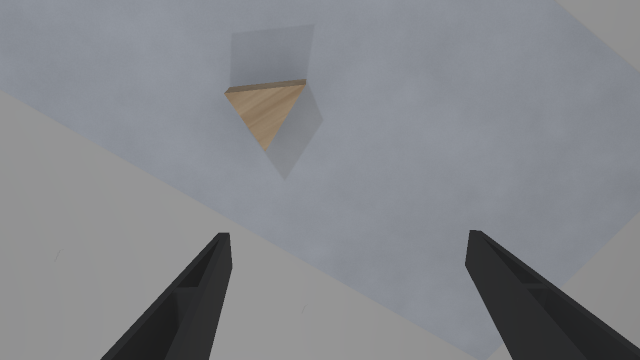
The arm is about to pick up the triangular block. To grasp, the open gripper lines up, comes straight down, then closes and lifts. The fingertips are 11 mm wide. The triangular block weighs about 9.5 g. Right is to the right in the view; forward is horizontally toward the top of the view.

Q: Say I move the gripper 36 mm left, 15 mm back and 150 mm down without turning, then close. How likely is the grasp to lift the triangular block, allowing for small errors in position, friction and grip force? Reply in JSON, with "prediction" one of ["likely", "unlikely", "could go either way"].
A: {"prediction": "could go either way"}
